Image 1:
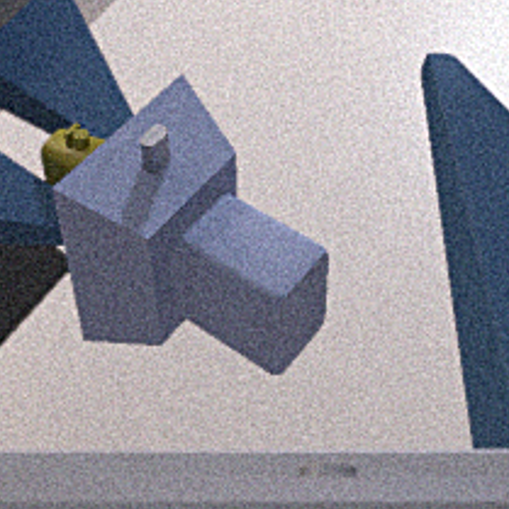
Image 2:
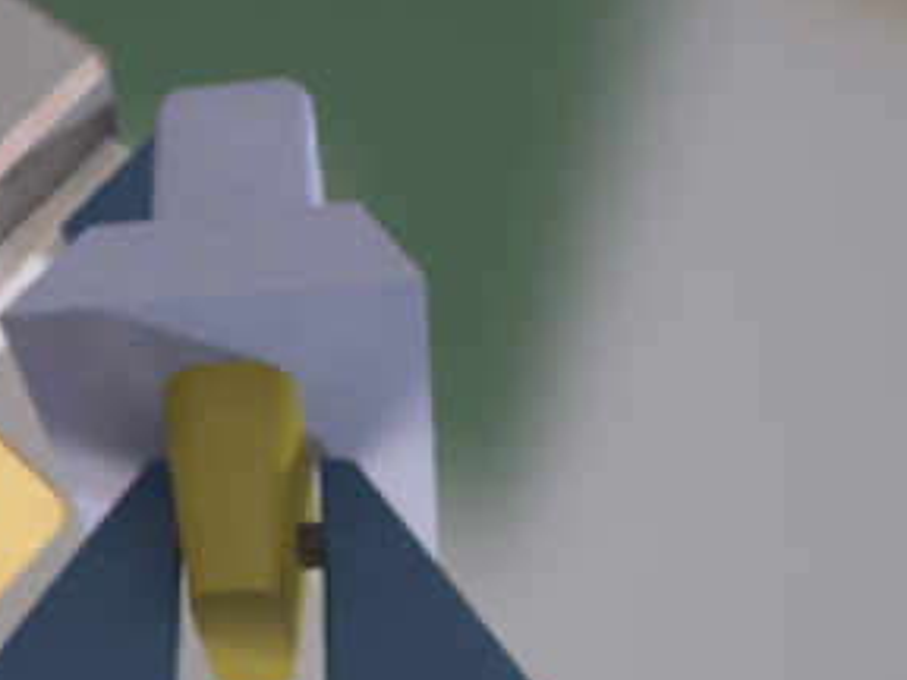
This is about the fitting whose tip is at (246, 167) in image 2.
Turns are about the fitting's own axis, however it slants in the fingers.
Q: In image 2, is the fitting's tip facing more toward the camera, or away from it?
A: away
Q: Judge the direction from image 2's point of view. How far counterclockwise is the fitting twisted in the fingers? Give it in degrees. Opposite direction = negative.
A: 8
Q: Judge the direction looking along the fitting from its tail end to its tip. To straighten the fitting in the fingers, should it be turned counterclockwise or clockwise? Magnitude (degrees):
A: 8 degrees clockwise
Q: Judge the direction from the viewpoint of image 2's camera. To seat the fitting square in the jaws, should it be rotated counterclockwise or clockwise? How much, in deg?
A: 8 degrees clockwise
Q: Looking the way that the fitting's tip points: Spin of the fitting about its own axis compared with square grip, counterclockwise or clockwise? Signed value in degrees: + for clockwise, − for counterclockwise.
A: -8
